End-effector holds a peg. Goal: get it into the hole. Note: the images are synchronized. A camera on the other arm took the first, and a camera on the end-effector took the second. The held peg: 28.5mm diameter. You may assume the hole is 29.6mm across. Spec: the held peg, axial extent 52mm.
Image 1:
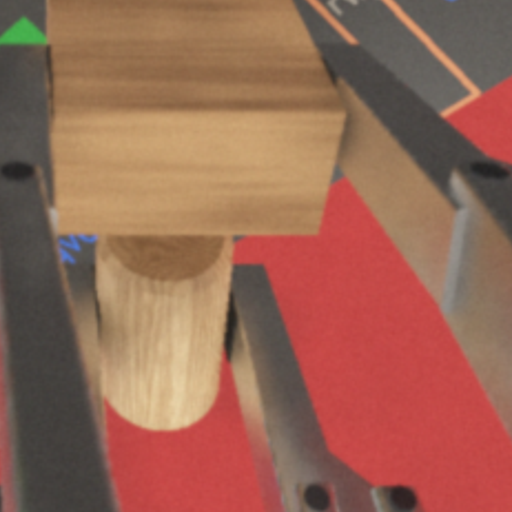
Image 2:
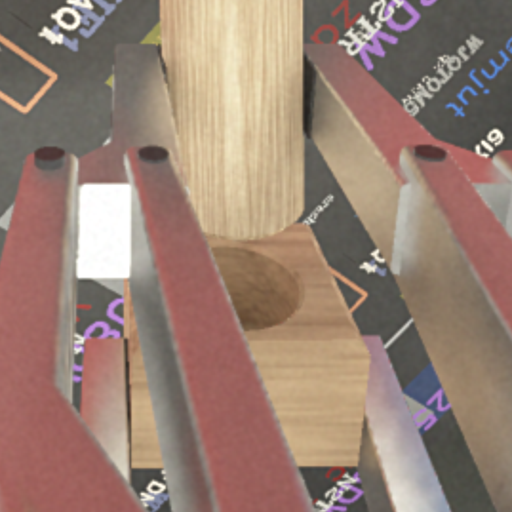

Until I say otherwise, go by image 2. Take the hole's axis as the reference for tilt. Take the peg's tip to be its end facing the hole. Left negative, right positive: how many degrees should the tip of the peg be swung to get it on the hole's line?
-4.1°
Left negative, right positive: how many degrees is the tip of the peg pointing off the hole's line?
4.1°
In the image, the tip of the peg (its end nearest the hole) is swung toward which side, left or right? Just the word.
right
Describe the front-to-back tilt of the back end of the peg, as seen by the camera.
Leaning away from the camera
